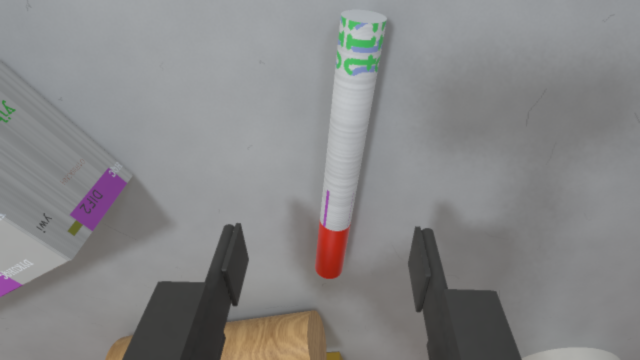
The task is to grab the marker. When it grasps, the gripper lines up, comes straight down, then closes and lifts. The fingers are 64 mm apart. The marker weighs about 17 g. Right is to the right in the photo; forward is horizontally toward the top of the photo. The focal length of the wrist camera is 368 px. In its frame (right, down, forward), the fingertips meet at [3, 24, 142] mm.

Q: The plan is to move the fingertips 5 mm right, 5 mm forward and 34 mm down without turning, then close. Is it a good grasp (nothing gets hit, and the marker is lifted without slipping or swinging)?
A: No.

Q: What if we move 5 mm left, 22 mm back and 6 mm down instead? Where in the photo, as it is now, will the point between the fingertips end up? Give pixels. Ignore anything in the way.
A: [314, 265]

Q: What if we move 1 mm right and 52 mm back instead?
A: [327, 316]

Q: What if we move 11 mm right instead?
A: [356, 244]

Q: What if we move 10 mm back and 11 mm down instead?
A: [327, 240]

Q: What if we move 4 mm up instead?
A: [326, 251]
